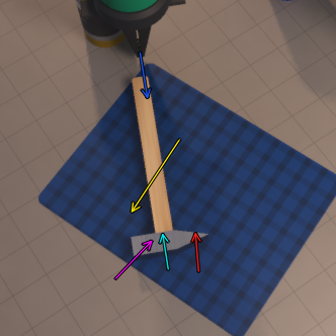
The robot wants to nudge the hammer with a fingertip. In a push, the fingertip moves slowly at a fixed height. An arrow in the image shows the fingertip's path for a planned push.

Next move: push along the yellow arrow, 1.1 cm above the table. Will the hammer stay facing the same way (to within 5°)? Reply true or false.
false
